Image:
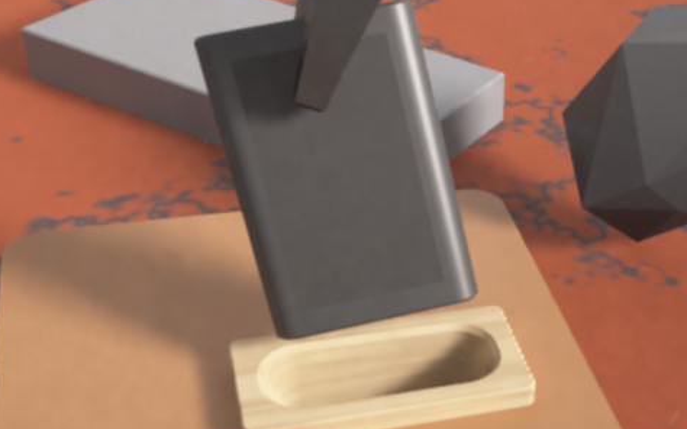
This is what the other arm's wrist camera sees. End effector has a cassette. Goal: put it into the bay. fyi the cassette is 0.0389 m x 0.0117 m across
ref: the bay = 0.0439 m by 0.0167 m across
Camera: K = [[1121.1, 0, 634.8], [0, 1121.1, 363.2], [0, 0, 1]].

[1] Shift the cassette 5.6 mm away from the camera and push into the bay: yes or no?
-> No. That move goes the wrong way. Swing the cassette's top 12° right and 27° toward the camera, pivoting on its lower end. Roll it 9° counterclockwise, as seen from its top. Move the cassette 5.6 mm toward the camera. Then slide it straight in.
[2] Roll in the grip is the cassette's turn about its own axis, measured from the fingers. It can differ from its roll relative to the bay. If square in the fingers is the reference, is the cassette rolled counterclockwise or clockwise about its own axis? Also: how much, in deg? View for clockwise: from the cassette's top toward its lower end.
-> clockwise, 3°
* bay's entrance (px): (382, 363)
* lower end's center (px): (379, 315)
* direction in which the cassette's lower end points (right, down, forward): [0.18, 0.94, 0.28]
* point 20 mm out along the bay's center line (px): (379, 279)
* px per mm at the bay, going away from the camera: 3.3
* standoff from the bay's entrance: 7.3 mm
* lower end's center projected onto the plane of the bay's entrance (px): (380, 344)
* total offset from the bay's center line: 5.6 mm
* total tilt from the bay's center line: 29°
